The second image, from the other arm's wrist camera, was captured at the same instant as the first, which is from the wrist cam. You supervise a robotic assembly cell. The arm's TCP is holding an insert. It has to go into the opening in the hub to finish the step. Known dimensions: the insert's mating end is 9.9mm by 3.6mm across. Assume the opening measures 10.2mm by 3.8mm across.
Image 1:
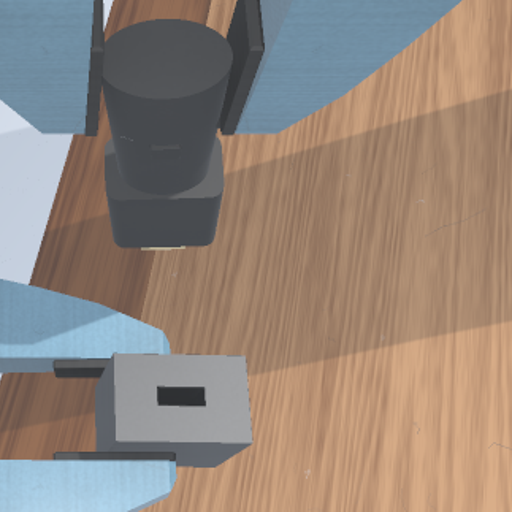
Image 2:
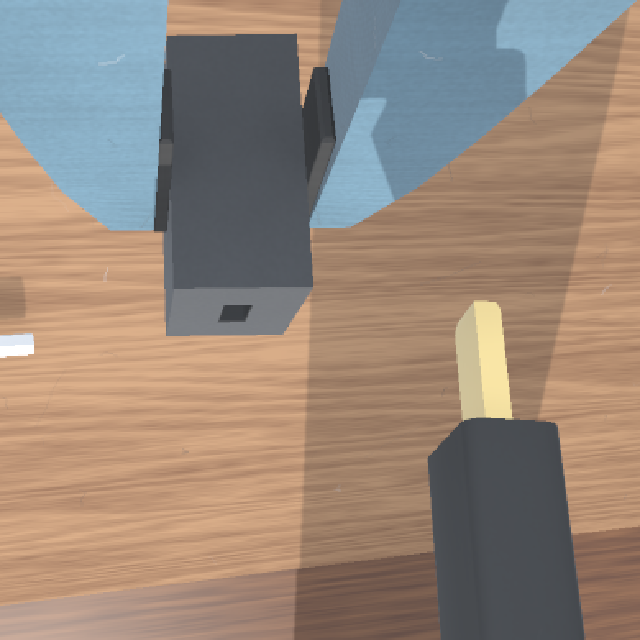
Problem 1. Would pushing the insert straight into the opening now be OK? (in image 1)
No. Swing the insert's tail end 9.6° to the right and 3.9° toward the top of the picture, pivoting on its tip. Move the insert 2.3 mm to the right and 34.3 mm toward the bottom of the picture. Then slide it straight in.

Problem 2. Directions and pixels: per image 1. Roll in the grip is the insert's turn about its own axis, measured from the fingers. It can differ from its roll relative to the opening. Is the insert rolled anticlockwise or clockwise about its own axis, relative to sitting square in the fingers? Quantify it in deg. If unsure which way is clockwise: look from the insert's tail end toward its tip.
0.0°
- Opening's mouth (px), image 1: [181, 396]
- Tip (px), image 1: [162, 242]
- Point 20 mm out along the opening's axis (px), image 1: [199, 376]
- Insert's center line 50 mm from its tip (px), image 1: [163, 171]
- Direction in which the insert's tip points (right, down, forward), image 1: [0.11, 0.36, 0.92]
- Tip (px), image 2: [476, 313]
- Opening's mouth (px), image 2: [234, 313]
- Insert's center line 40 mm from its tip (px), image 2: [504, 603]
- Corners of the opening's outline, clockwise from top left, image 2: [224, 305], [251, 305], [244, 321], [218, 321]
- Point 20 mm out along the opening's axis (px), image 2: [241, 452]
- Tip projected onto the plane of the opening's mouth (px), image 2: [475, 306]
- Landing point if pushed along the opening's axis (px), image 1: [162, 244]

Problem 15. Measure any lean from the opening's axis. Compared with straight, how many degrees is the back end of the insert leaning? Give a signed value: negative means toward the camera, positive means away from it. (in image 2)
-10.2°
